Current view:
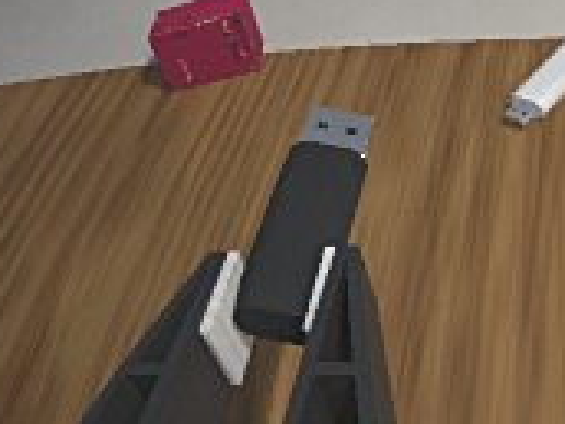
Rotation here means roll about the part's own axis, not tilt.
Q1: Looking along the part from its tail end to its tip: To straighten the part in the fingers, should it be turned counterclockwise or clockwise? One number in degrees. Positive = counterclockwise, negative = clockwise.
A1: 19

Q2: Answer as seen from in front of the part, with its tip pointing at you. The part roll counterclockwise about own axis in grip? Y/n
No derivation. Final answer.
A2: yes

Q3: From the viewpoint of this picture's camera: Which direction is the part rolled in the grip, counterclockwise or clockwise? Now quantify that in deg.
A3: 19° clockwise

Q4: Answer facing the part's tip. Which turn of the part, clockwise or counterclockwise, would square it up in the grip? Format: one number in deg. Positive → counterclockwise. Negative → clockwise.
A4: -19
